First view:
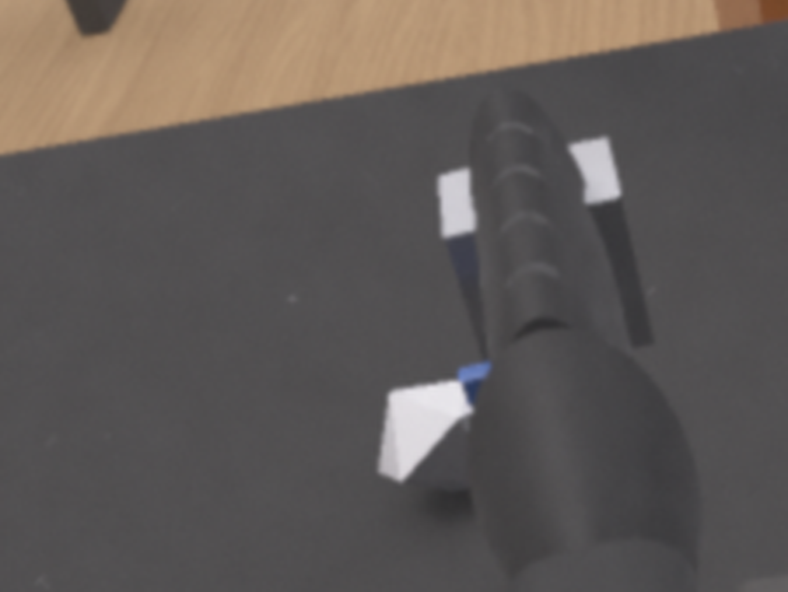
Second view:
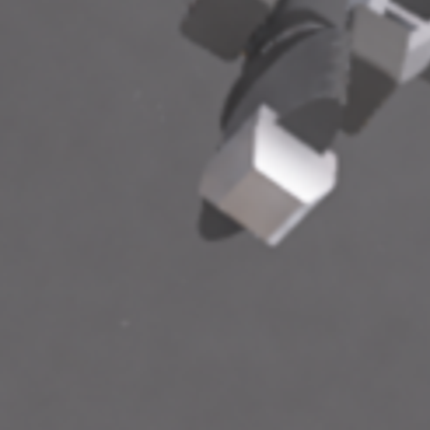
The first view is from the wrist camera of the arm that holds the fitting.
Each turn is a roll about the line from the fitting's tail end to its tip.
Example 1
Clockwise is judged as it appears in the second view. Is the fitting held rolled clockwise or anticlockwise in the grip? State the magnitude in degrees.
clockwise, 5.6°
